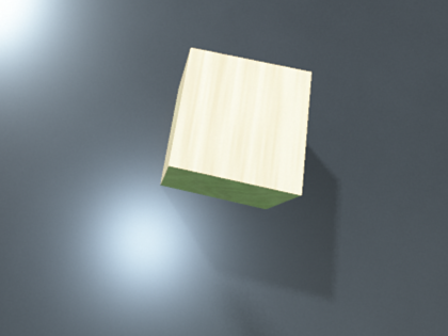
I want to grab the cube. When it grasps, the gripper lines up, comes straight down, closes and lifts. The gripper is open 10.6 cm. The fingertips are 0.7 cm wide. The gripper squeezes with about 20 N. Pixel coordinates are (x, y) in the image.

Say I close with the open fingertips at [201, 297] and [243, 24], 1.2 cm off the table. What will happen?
It's held firmly, and lifts cleanly.
